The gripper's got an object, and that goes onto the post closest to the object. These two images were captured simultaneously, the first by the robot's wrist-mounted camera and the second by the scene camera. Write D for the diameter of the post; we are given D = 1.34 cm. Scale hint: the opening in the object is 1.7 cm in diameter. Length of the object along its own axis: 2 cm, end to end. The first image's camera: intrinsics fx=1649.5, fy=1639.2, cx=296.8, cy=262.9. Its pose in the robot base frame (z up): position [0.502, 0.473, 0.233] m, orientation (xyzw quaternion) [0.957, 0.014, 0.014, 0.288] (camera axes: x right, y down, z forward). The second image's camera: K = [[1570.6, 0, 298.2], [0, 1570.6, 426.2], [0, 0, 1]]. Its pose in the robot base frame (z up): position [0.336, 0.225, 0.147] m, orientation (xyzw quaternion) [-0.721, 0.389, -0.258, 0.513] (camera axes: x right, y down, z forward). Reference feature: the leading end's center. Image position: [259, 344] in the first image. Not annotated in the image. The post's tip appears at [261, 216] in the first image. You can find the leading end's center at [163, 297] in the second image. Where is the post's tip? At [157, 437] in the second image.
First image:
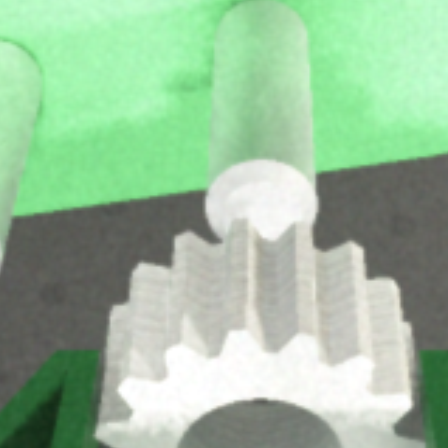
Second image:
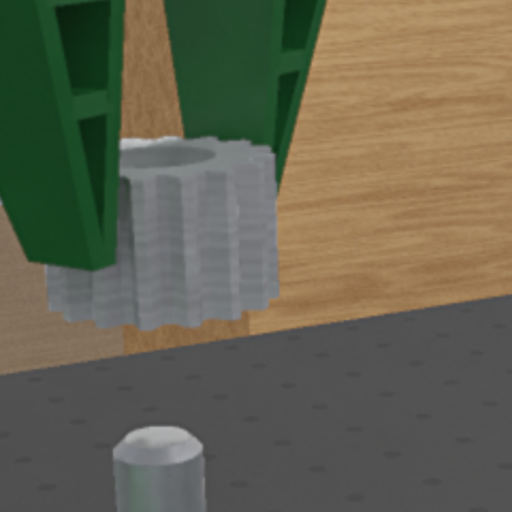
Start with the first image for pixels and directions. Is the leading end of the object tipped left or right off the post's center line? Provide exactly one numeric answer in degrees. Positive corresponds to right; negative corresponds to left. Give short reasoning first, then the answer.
Leading end at [259, 344]
10 mm back along its center line: [259, 400]
If it were straight, that would be at [259, 400]
The difference has a component of 0.0 px left
At about 9.57 px/mm, that's 0.0 / 9.57 = 0.0 mm
Its rear end leans asin(0.0 / 10) = 0° that way
Final answer: 0
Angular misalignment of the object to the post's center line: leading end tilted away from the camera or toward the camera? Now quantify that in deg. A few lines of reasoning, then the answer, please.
Leading end at [259, 344]
10 mm back along its center line: [259, 400]
If it were straight, that would be at [259, 400]
The difference has a component of 0.0 px toward the camera
At about 7.48 px/mm, that's 0.0 / 7.48 = 0.0 mm
Its rear end leans asin(0.0 / 10) = 0° that way
Final answer: 0°
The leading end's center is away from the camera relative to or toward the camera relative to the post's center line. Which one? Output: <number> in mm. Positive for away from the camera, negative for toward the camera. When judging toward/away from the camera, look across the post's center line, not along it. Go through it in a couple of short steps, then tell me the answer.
The first image: leading end at [259, 344], post at [261, 216]
The second image: leading end at [163, 297], post at [157, 437]
Let g be the gap along the axis, d the offset away from the first image's camera, and s the offset to the right in the first image
s ≈ -0.1 mm
In the first image it looks 14.1 mm out along the axis: 0.53 g + 0.85 d = 14.1
In the second image it looks 20.0 mm out along the axis: 0.94 g - 0.22 d + 0.27 s = 20.0
Solving: g = 22.0 mm, d = 2.9 mm
Final answer: 2.9
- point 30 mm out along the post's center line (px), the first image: [261, 366]
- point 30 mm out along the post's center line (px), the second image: [144, 240]
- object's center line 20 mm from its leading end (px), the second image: [155, 158]
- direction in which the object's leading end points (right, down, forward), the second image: [0.03, 0.94, 0.34]
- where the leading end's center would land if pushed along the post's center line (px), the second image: [172, 440]
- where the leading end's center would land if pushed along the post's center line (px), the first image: [260, 236]
